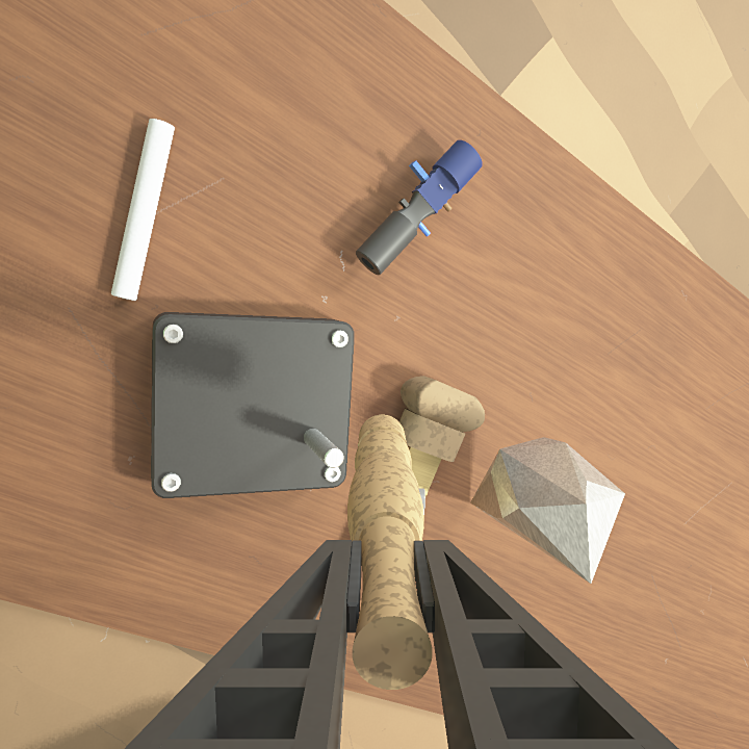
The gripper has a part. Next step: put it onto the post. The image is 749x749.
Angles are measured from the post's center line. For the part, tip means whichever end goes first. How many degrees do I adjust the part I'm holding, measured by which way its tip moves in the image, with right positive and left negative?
-20.7°

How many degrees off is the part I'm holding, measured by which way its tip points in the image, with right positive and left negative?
20.7°

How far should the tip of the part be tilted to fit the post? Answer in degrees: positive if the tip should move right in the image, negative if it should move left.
-20.7°

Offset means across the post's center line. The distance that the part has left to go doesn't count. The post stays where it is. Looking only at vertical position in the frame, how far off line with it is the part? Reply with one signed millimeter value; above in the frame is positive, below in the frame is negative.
+9.7 mm

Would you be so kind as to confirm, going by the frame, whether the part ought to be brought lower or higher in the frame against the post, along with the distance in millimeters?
Lower, 9.7 mm

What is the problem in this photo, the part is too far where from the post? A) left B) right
B

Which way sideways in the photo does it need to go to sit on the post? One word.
left

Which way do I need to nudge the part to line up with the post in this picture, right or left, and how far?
Left, 8.3 mm
